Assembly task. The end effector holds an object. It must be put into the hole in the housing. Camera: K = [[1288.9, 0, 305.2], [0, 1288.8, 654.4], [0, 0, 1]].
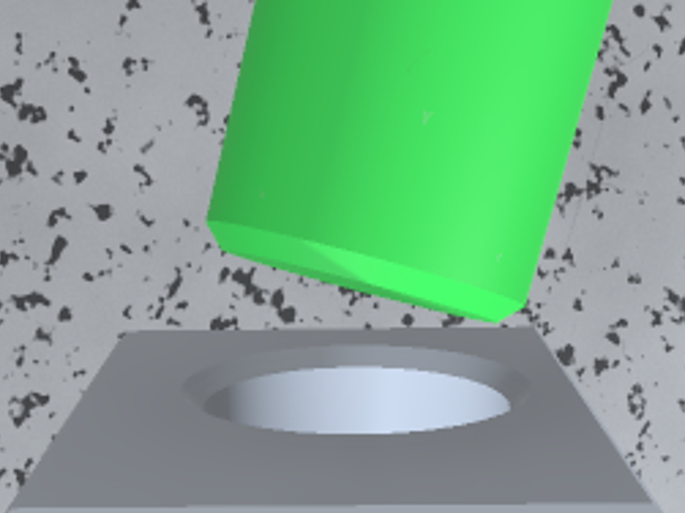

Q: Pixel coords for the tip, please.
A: [359, 286]

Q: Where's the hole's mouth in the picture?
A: [355, 384]

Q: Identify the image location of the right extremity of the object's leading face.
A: [496, 323]

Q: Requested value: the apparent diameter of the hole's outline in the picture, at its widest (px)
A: 309 px

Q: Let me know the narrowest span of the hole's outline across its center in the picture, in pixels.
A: 78 px

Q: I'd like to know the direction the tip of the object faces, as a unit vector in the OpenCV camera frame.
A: [-0.25, 0.94, 0.24]

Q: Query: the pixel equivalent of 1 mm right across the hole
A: 10.0

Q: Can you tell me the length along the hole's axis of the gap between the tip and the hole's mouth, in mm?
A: 10.6 mm

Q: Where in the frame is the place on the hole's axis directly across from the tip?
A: [356, 275]

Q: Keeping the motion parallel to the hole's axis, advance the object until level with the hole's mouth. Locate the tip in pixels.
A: [359, 399]

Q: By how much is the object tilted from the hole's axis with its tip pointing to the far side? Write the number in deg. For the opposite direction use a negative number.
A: -12

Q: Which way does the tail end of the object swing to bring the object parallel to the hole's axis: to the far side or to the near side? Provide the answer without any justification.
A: Near side

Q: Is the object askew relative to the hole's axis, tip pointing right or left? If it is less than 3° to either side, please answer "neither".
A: Left

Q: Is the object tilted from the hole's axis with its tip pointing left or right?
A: Left

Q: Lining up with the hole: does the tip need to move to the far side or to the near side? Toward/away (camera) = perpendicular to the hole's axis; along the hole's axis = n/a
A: Far side

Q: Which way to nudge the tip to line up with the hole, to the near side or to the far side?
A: Far side
